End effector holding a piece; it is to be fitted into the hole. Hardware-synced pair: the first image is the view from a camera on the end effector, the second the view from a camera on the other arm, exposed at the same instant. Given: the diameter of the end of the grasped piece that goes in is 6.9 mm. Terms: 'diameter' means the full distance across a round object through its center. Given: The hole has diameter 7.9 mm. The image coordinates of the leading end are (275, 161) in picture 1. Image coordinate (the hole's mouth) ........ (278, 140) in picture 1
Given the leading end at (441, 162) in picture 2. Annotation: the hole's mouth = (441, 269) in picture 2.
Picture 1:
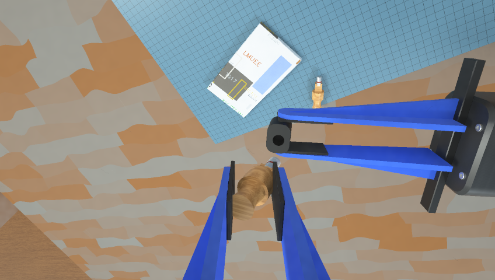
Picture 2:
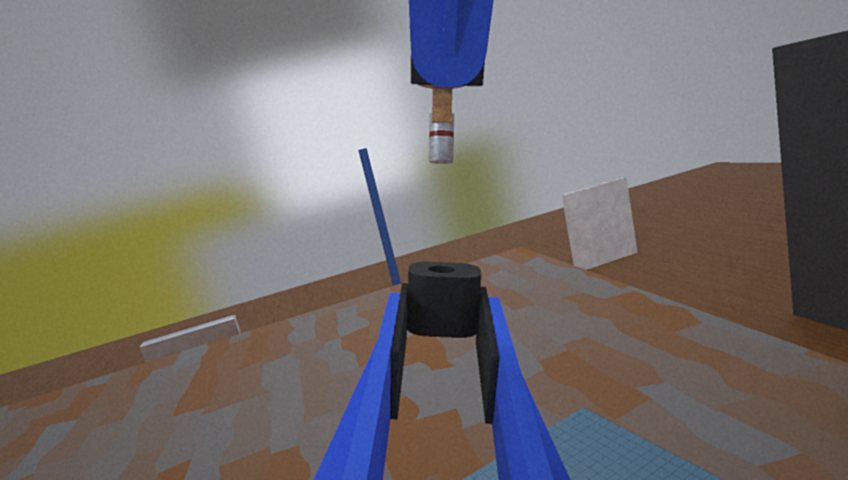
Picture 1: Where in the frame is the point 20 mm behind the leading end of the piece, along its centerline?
(262, 177)

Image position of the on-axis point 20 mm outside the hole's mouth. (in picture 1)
(275, 152)

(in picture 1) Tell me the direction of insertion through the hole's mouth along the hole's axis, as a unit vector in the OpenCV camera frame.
[0.19, -0.36, 0.92]

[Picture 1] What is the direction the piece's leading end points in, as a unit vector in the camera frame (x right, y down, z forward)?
[0.39, -0.35, 0.85]

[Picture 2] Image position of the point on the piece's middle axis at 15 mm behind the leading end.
(441, 107)

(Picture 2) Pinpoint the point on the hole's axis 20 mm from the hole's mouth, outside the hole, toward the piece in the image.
(444, 200)

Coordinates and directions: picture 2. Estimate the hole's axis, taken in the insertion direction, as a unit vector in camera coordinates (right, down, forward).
[-0.04, 0.98, 0.21]

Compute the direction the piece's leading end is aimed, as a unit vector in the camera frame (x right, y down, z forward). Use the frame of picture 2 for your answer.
[-0.02, 1.00, 0.00]

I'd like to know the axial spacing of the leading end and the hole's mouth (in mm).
30.7

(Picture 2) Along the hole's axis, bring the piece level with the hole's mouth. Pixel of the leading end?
(436, 269)

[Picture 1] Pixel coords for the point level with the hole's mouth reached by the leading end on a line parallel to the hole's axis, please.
(279, 142)

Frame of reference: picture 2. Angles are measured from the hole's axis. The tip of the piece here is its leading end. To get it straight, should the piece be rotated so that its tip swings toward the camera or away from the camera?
Away from the camera

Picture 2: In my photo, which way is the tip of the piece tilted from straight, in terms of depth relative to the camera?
Toward the camera

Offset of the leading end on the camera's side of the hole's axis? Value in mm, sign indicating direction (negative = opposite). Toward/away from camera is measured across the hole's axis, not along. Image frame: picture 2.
1.0

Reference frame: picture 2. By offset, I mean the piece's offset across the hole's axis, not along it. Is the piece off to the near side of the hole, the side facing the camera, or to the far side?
near
